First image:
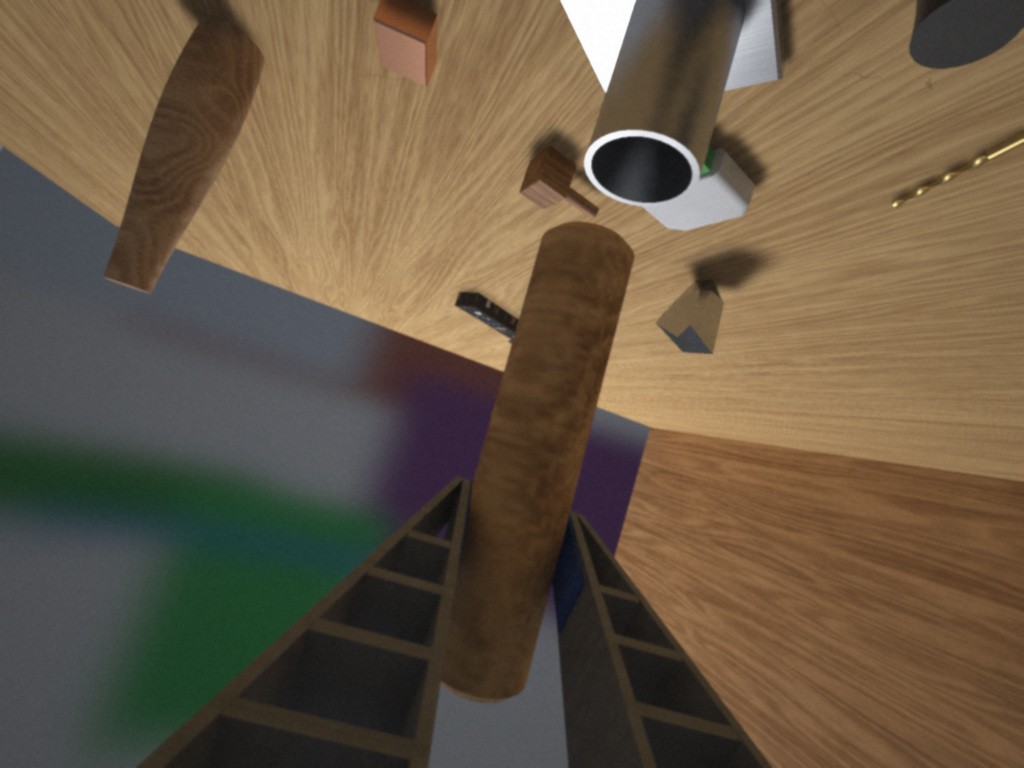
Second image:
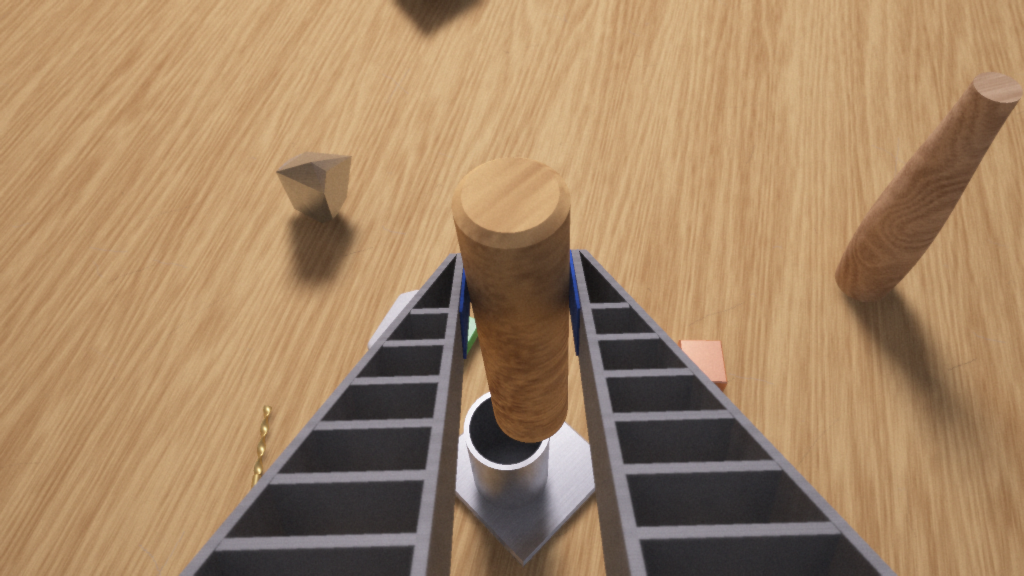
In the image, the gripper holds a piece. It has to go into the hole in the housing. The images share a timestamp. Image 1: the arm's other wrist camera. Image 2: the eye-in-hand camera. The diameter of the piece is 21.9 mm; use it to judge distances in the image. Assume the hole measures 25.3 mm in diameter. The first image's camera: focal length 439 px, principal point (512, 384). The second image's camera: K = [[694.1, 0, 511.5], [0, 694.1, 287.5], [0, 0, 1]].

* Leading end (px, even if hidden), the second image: (531, 410)
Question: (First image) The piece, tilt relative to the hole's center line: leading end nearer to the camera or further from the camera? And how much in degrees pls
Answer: 0°
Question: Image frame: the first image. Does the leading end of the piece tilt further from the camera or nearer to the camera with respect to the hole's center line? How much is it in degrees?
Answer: 0°
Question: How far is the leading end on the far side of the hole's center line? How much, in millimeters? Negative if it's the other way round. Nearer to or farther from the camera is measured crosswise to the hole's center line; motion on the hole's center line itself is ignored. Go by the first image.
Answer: -6
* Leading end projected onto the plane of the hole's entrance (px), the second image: (531, 439)
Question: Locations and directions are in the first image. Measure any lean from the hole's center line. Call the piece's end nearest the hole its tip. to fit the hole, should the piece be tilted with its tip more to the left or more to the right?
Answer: right
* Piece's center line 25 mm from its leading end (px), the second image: (527, 372)
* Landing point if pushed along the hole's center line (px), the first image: (617, 150)
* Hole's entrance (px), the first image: (639, 172)
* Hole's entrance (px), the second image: (507, 427)
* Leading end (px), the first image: (589, 242)
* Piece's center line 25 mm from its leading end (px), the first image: (561, 344)
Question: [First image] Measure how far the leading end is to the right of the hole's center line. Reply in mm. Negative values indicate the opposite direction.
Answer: -7
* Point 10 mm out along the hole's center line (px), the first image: (628, 208)
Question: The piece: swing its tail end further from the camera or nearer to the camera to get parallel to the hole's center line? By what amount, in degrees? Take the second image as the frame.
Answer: 0°
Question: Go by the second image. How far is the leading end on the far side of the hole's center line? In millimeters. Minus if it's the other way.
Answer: -5
